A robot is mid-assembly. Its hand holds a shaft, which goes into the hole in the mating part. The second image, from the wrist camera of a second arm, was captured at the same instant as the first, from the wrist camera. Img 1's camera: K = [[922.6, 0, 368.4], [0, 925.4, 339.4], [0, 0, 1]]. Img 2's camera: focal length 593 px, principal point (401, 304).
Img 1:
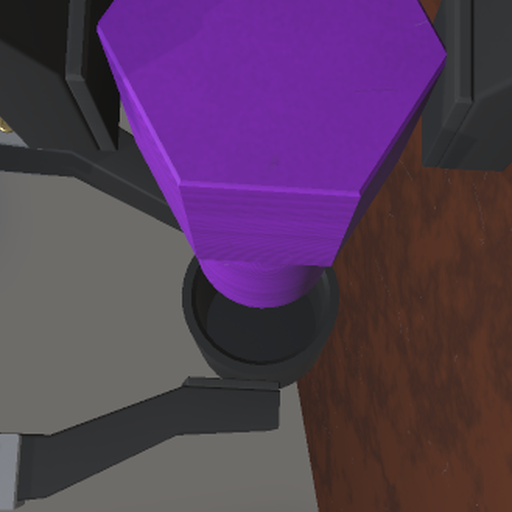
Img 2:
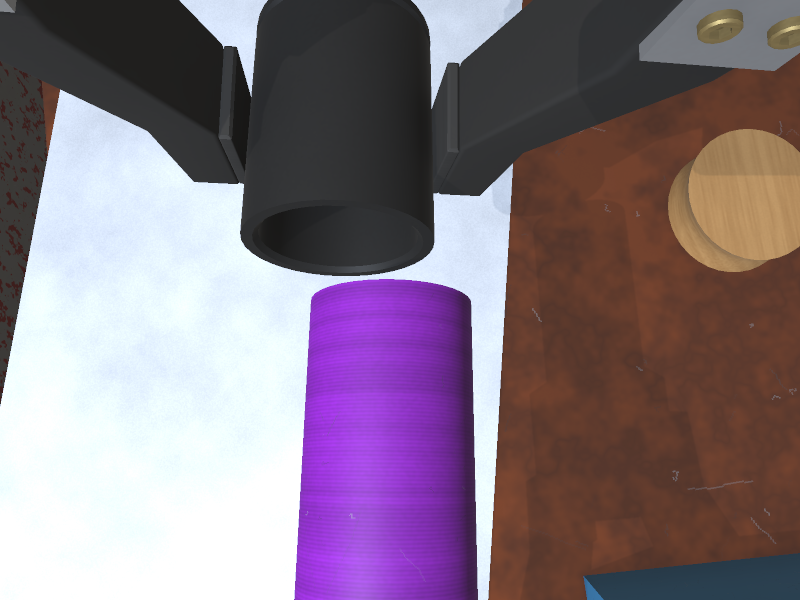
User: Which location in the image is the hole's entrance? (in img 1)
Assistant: (261, 296)
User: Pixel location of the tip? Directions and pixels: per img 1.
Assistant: (263, 241)
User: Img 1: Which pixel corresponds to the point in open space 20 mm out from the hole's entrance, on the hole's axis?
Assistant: (261, 279)
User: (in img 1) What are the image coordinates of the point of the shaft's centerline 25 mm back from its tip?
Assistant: (265, 212)
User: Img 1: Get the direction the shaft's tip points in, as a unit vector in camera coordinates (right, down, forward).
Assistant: [-0.13, 0.13, 0.98]
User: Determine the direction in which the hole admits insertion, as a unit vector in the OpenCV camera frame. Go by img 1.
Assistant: [-0.11, 0.14, 0.98]
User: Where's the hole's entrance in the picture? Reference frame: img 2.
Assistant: (338, 243)
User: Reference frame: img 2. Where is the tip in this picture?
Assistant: (391, 304)
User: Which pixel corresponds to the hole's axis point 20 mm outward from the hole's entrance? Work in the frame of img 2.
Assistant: (335, 343)
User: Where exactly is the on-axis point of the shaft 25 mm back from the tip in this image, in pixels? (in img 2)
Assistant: (389, 437)
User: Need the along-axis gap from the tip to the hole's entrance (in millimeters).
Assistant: 12.1
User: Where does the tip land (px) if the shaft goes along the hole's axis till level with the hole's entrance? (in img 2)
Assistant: (391, 246)
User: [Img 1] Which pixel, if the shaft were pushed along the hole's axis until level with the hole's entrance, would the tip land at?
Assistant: (263, 253)
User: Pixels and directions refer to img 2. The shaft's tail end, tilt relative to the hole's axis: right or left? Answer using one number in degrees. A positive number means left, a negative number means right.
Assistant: 1
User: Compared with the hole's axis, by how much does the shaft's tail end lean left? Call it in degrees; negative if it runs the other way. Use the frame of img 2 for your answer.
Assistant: 1
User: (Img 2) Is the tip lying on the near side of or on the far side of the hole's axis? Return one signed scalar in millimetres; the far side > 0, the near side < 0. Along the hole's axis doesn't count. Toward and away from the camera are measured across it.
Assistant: 0.6
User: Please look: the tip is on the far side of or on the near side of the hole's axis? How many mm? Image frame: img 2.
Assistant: 0.6 mm to the far side
